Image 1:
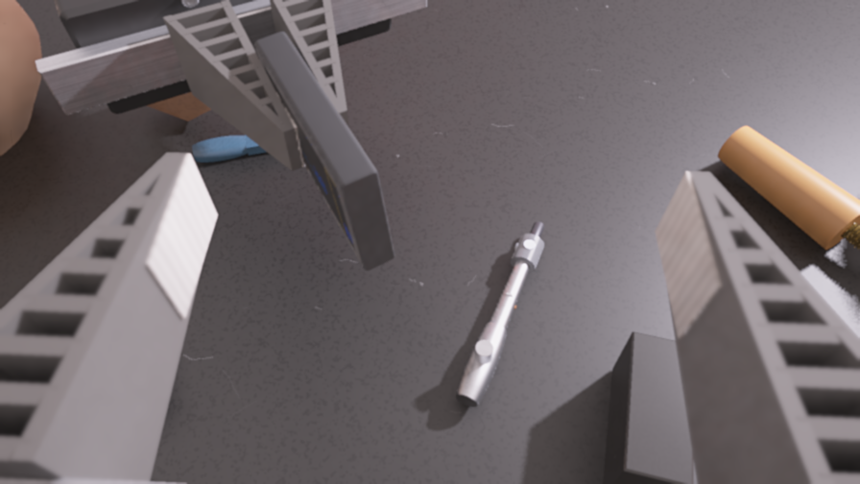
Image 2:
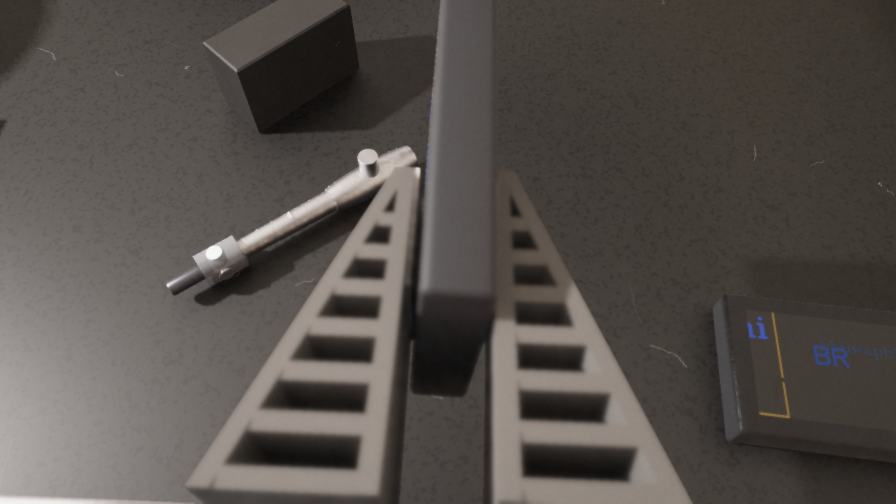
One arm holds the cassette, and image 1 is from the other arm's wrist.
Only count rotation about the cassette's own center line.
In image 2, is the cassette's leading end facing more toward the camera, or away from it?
Away
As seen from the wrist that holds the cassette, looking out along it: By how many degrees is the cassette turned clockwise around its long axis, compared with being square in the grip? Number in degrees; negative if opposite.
4.6
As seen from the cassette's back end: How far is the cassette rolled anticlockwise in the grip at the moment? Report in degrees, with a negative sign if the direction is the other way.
-4.6
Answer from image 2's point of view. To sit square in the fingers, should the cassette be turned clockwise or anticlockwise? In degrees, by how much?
4.6° anticlockwise
